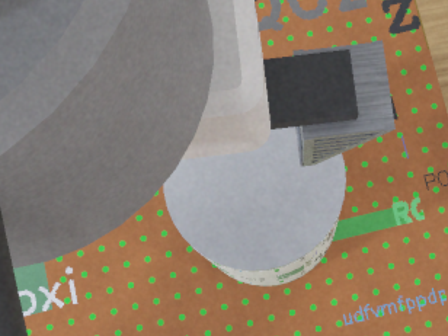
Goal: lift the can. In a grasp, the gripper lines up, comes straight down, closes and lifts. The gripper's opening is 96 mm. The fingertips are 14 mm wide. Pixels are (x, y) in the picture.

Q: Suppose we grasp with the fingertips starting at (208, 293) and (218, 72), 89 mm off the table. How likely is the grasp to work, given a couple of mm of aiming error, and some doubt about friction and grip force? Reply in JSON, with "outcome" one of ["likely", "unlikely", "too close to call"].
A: {"outcome": "too close to call"}
